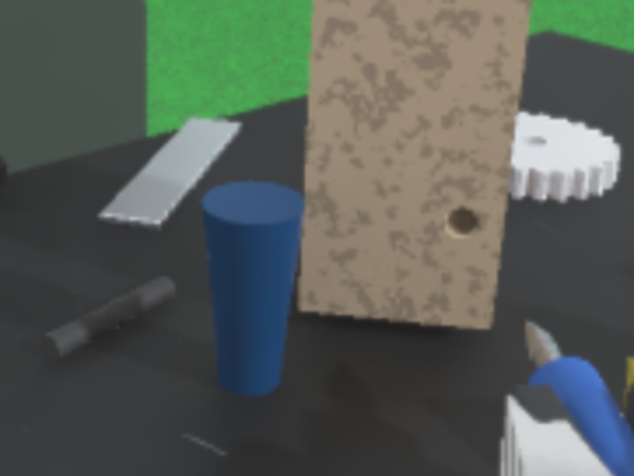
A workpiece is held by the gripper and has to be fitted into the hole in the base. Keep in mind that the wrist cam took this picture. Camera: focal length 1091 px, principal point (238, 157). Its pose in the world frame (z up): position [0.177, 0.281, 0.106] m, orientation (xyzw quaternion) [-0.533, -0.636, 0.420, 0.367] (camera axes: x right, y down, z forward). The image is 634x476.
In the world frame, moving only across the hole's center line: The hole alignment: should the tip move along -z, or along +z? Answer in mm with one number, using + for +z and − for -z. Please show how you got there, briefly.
Move right ≈ -11.6 mm, along [0.00, 0.98, 0.20]
Move farther from the camera ≈ -11.2 mm, along [0.00, 0.20, -0.98]
z: -11.6 × 0.2 + -11.2 × -0.98 = 8.7 mm
So: 8.7
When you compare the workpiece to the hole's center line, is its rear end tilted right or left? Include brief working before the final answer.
Tip at (527, 322)
30 mm back along its center line: (574, 409)
If it were straight, that would be at (541, 406)
The difference has a component of 33.5 px right
At about 5.7 px/mm, that's 33.5 / 5.7 = 5.9 mm
Its rear end leans asin(5.9 / 30) = 11° that way, so its tip points left
So: Right
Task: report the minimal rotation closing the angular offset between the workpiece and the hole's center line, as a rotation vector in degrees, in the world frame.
[0, -1, -12]
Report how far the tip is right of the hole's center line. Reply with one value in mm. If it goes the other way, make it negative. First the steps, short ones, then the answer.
Tip at (527, 322), hole at (462, 223)
Gap along the axis ≈ 27.2 mm
Pushed straight in, it lands at (518, 262)
Its miss has a component of 51.7 px right
Scale that way ≈ 4.47 px/mm
Offset = 51.7 / 4.47 = 11.6 mm
So: 11.6
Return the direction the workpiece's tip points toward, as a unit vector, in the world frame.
[-0.98, -0.20, 0.01]
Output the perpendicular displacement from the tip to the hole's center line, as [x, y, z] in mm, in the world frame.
[0.0, -13.6, 8.6]
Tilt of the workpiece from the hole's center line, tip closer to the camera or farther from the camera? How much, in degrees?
3 deg closer
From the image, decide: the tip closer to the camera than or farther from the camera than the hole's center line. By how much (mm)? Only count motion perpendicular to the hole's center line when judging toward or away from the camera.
11.2 mm farther
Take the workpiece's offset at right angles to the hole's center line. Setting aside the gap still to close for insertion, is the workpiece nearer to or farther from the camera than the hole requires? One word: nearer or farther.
farther
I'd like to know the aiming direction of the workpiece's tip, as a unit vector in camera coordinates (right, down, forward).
[-0.04, -0.39, 0.92]
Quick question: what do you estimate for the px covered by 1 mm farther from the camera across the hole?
4.0
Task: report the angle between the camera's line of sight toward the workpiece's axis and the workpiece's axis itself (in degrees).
35
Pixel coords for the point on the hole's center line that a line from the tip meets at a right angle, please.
(465, 279)
